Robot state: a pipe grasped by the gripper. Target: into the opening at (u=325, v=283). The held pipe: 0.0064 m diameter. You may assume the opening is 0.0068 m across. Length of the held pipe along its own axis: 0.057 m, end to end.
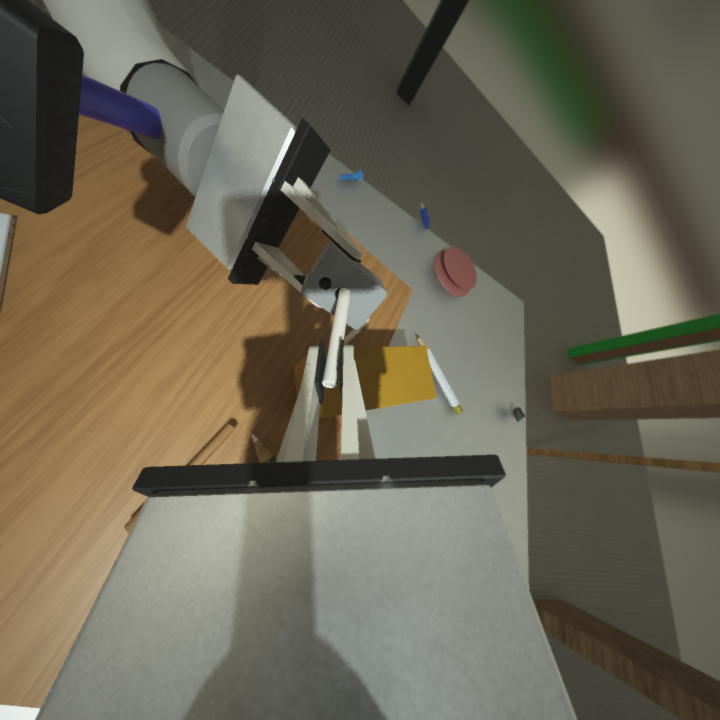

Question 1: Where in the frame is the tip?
(344, 292)
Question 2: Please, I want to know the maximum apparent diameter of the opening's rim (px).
13 px
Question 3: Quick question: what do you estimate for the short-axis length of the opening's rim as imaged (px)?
12 px
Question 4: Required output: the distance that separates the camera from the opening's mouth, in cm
13.6 cm
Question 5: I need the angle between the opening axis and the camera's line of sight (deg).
18°
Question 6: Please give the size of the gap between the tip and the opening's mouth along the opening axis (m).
0.001 m
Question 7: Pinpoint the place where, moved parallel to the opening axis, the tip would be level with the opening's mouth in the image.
(344, 292)
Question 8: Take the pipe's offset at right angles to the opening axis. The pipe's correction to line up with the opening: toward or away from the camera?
Toward
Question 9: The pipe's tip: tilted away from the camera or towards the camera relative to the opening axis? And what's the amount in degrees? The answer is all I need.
towards, 21°
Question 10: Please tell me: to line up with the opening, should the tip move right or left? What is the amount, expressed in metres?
left, 0.010 m
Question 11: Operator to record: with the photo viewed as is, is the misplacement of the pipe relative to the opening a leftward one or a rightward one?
Rightward
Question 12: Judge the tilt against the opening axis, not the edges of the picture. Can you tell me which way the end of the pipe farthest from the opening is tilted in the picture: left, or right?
Left
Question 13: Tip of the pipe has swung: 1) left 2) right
2
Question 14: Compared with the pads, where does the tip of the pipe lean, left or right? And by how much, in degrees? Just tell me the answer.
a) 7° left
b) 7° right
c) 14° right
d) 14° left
b
